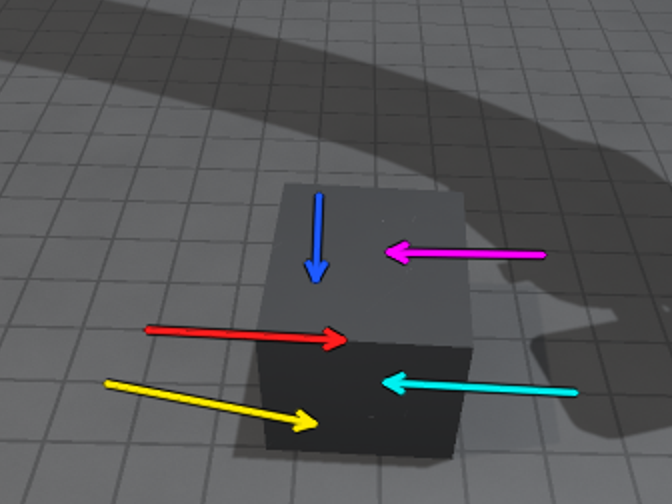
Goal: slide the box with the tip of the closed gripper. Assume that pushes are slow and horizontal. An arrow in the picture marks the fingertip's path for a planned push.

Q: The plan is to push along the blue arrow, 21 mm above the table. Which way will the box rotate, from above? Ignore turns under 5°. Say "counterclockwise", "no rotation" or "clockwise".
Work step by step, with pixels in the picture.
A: The push goes from (319, 195) to (315, 279).
In the picture, it goes mostly down.
The center of mass is at (366, 318). Projected to the push's height, it's at (366, 313).
The push's line passes left of the center of mass.
Pushing down, left of the center of mass, turns it counterclockwise.
Answer: counterclockwise
